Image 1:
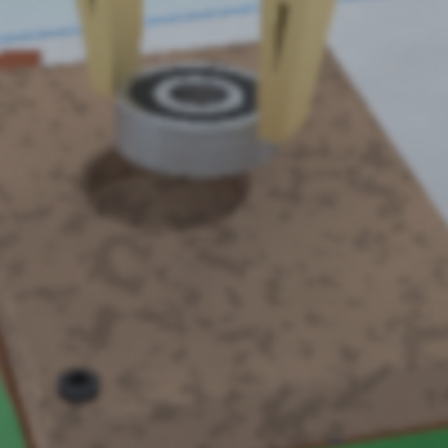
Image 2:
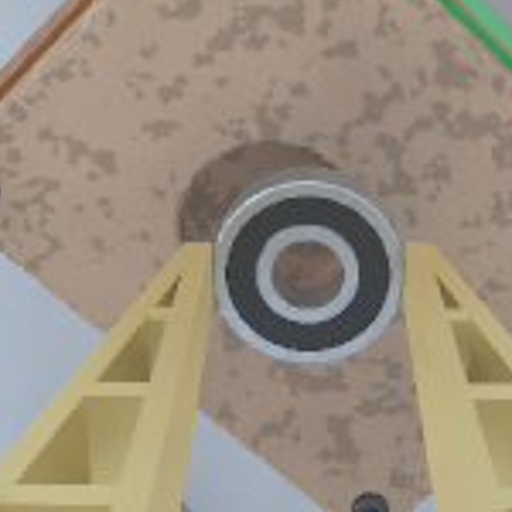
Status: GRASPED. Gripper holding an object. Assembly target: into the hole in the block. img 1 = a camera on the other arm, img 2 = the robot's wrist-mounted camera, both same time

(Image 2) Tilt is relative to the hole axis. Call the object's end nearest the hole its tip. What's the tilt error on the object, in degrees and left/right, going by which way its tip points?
3° right
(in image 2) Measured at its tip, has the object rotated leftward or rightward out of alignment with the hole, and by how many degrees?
Rightward, 3°
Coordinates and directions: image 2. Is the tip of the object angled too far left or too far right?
Too far right
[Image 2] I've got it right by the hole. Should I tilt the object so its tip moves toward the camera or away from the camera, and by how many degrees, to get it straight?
Tip toward the camera, 8°
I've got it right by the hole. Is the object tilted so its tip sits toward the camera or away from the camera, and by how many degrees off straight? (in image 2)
Tip away from the camera, 8°
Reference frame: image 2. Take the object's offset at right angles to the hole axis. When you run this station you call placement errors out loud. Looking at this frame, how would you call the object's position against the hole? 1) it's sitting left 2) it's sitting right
2
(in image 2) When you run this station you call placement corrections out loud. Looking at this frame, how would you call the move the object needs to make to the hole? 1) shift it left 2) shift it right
1
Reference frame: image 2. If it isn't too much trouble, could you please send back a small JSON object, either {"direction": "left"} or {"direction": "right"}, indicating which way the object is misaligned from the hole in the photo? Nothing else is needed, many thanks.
{"direction": "right"}
